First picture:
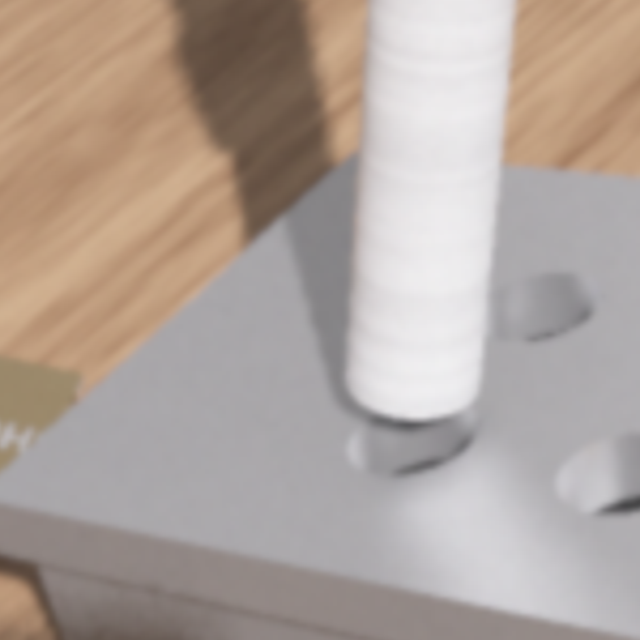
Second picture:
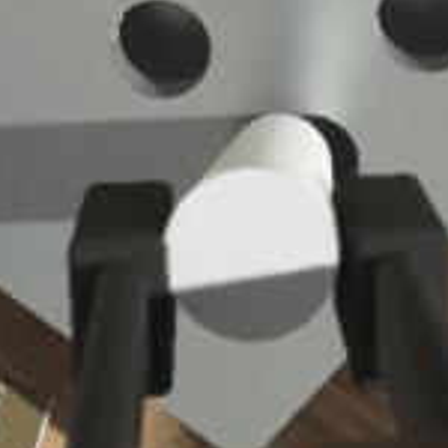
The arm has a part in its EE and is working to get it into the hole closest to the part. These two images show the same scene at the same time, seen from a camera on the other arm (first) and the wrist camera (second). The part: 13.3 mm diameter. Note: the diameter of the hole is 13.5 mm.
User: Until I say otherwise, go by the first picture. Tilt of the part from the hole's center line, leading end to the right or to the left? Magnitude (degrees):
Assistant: Left, 15 degrees
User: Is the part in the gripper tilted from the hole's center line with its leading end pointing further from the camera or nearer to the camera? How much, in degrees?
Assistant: Further, 3 degrees
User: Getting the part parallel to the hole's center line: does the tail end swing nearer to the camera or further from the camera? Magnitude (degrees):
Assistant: Further, 3 degrees
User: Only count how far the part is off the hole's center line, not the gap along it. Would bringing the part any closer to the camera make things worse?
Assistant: No
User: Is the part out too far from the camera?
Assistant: Yes
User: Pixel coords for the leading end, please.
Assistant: [412, 380]
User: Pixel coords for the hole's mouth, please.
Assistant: [413, 436]
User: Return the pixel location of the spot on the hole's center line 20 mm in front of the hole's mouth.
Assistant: [370, 262]
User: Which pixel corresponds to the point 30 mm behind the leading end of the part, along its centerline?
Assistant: [433, 102]
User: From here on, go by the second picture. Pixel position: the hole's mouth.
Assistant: [308, 162]
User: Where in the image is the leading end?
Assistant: [279, 165]
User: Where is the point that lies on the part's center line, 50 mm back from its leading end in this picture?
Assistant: [265, 207]
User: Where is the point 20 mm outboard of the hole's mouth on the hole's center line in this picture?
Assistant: [299, 219]
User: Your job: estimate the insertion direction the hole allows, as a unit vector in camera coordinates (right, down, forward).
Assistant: [0.13, -0.33, 0.93]
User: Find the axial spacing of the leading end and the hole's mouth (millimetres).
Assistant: 4.2 mm
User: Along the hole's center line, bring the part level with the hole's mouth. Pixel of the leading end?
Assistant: [281, 154]
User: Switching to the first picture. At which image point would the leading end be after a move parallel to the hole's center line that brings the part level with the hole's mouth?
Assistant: [421, 416]
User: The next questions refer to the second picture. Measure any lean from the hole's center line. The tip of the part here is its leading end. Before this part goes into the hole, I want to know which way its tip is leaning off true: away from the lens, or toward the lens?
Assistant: Away from the lens
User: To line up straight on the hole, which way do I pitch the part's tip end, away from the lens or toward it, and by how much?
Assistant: Toward the lens, 16°
